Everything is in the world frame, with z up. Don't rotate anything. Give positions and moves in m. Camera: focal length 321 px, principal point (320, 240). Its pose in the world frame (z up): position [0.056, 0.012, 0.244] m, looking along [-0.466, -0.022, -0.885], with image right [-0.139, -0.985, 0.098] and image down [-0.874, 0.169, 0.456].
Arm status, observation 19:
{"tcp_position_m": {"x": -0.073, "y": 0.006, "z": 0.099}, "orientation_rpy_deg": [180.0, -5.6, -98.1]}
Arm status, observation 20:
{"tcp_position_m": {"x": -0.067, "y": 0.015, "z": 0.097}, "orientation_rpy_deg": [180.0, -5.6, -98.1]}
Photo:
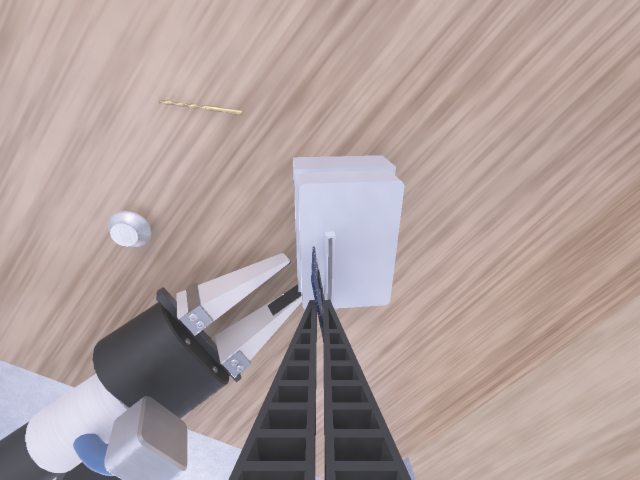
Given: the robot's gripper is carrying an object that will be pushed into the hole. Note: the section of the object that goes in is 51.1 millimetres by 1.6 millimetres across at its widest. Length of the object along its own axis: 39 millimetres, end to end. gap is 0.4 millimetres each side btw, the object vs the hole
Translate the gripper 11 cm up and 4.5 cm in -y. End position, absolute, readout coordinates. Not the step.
{"x": -0.067, "y": -0.030, "z": 0.207}
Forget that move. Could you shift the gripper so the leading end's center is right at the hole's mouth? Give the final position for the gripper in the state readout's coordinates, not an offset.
{"x": -0.064, "y": 0.008, "z": 0.096}
